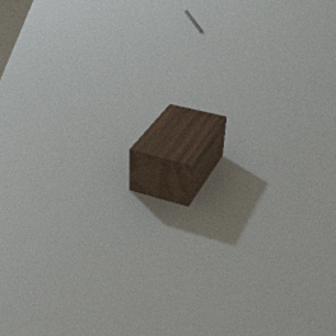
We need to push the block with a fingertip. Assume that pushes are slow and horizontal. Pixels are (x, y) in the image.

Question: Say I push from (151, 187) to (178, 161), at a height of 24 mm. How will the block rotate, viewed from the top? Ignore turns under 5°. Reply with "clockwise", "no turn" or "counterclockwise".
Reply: counterclockwise
